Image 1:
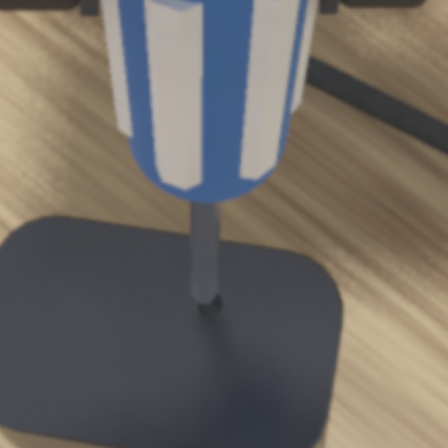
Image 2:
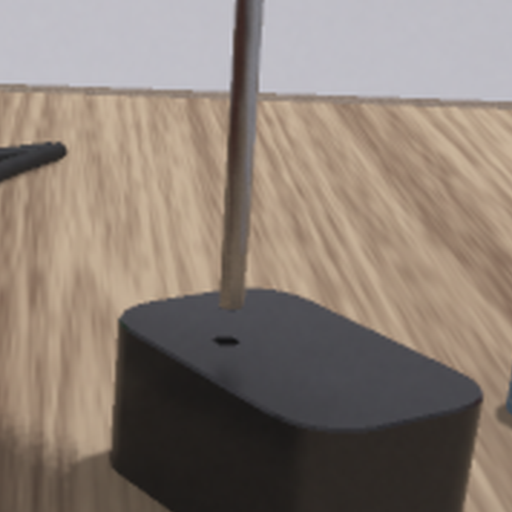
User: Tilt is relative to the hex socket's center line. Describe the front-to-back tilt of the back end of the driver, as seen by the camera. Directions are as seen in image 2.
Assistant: Leaning away from the camera

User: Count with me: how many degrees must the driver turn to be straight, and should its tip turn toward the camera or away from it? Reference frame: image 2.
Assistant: 2.9 degrees, away from the camera.

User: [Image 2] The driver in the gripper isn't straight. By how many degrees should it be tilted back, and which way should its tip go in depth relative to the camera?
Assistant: 2.9°, tip away from the camera

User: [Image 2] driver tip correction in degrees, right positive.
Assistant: -2.2

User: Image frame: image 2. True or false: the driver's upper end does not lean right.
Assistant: true
